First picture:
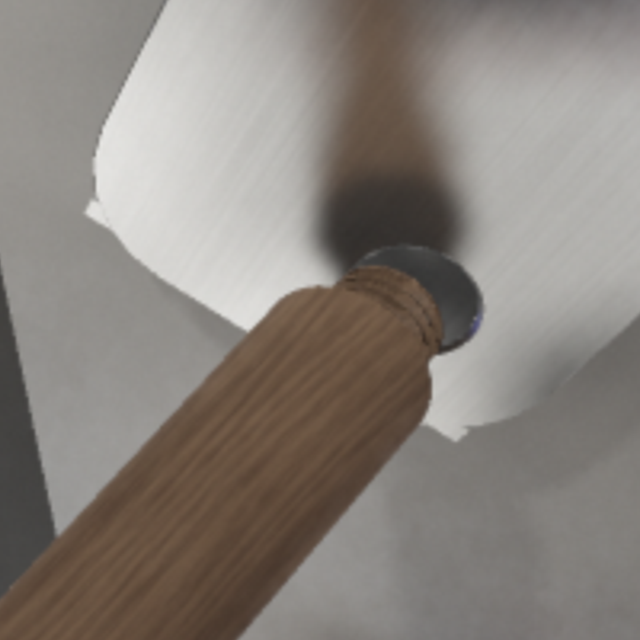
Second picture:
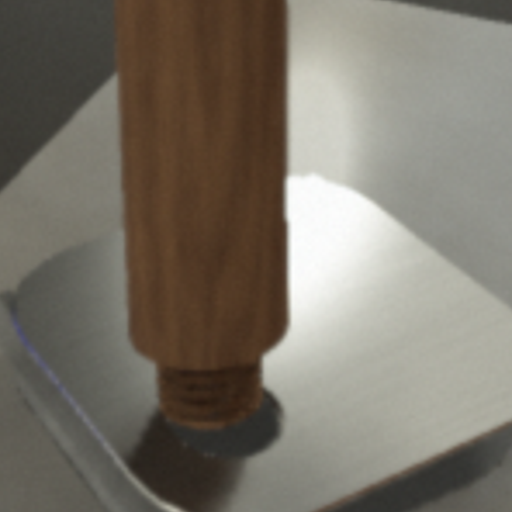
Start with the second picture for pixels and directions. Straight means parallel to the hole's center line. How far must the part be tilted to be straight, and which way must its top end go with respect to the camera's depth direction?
7.8 degrees, top end toward the camera

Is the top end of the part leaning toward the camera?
No

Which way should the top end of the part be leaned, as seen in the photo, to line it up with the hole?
Right

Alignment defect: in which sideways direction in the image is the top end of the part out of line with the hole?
Left

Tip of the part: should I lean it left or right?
Left.

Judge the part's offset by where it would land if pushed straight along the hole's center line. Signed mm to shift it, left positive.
-2.8 mm

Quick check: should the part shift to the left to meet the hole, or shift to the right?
It should shift to the right.

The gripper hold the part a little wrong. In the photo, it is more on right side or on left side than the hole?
Left side
